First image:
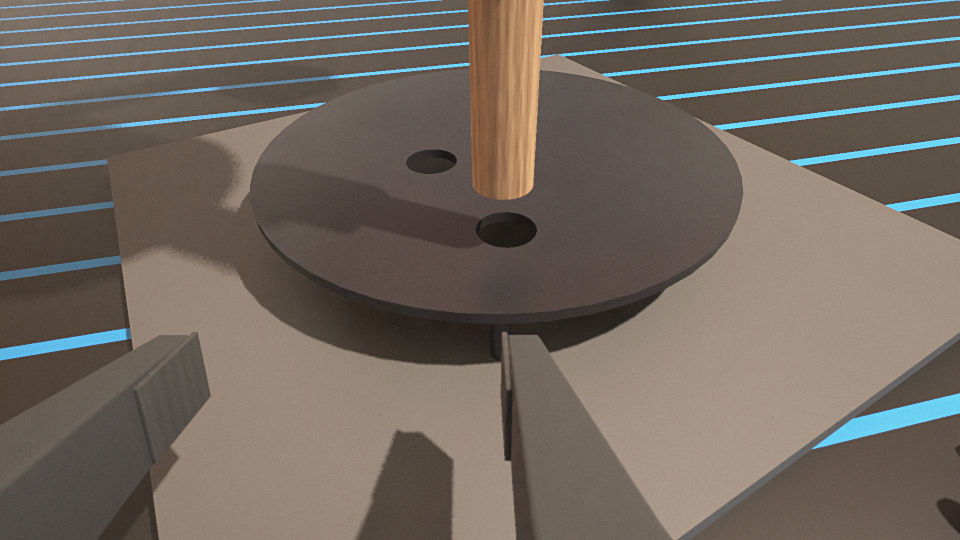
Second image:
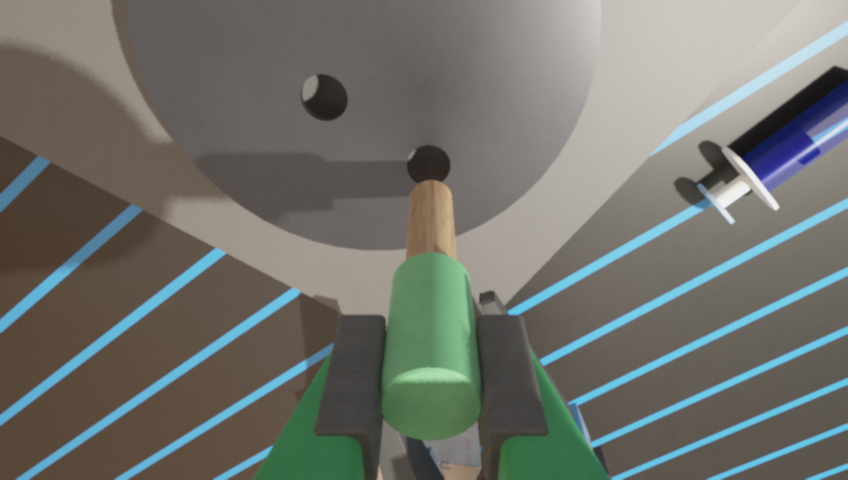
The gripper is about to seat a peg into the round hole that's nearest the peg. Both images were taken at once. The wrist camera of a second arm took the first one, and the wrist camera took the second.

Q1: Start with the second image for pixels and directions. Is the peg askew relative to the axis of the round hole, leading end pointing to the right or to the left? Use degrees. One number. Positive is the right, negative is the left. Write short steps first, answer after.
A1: Leading end at (431, 199)
50 mm back along its center line: (431, 291)
If it were straight, that would be at (431, 291)
The difference has a component of 0.1 px to the right
At about 4.07 px/mm, that's 0.1 / 4.07 = 0.0 mm
Its tail end leans asin(0.0 / 50) = 0° that way
Answer: 0

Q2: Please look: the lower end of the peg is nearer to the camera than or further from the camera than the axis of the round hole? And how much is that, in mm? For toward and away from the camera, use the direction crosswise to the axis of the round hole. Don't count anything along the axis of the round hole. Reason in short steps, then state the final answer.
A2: The second image: leading end at (431, 199), round hole at (428, 166)
The first image: leading end at (502, 183), round hole at (506, 229)
Let g be the gap along the axis, d the offset away from the second image's camera, and s the offset to the right in the second image
s ≈ 0.9 mm
In the second image it looks 10.7 mm out along the axis: 0.4 g + 0.92 d - 0.01 s = 10.7
In the first image it looks 10.2 mm out along the axis: 0.81 g - 0.54 d - 0.21 s = 10.2
Solving: g = 16.0 mm, d = 4.7 mm
Answer: 4.7 mm further

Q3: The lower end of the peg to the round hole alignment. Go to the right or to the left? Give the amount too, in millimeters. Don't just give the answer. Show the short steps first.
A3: Leading end at (431, 199), round hole at (428, 166)
Gap along the axis ≈ 16.0 mm
Pushed straight in, it lands at (431, 178)
Its miss has a component of 2.5 px to the right
Scale that way ≈ 2.87 px/mm
Offset = 2.5 / 2.87 = 0.9 mm
Answer: 0.9 mm left
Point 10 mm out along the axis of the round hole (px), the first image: (506, 194)
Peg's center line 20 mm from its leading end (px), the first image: (504, 96)
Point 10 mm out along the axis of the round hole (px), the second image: (428, 178)
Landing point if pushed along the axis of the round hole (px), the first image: (502, 240)

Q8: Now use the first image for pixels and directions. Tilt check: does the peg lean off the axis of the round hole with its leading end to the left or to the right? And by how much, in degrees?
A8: 0°
